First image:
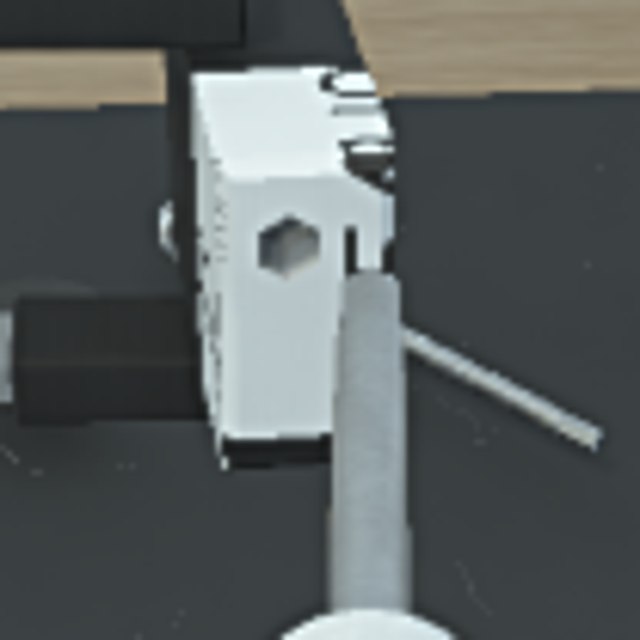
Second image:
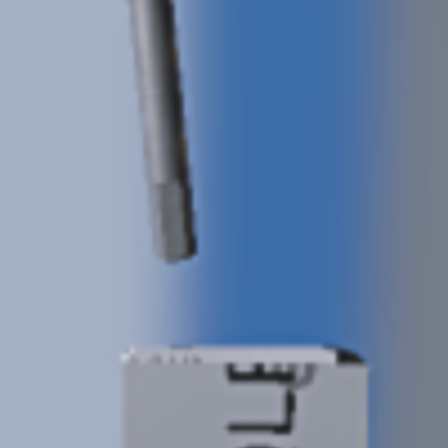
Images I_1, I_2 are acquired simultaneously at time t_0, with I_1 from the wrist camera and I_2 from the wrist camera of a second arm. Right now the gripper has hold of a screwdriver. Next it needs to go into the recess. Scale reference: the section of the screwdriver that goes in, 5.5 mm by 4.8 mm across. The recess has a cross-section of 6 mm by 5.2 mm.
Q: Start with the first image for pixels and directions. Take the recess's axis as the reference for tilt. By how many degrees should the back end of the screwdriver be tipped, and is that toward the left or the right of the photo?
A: 7°, toward the right.
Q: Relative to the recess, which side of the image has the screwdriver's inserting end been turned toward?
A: Right
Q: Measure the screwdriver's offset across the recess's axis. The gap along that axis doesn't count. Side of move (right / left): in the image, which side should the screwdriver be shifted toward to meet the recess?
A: Left
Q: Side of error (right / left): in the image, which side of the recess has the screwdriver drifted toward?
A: Right
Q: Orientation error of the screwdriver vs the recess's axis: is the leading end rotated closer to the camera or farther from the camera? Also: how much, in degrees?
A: 8° farther
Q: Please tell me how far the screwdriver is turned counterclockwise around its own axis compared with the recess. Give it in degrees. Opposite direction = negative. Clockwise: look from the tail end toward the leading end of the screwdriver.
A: -3
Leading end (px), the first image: (369, 297)
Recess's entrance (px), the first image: (289, 247)
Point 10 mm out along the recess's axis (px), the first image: (305, 304)
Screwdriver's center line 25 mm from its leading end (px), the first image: (369, 424)
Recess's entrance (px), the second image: (184, 349)
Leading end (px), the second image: (176, 258)
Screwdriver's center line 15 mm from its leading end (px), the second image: (165, 141)
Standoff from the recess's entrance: 11.2 mm
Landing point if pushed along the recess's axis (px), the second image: (176, 347)
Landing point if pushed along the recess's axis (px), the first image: (349, 234)
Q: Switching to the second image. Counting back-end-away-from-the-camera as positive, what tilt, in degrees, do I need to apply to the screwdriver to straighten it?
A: 9 degrees
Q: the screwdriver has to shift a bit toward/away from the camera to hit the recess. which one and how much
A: toward, 5.2 mm
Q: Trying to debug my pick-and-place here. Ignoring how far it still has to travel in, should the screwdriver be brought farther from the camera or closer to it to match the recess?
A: Closer
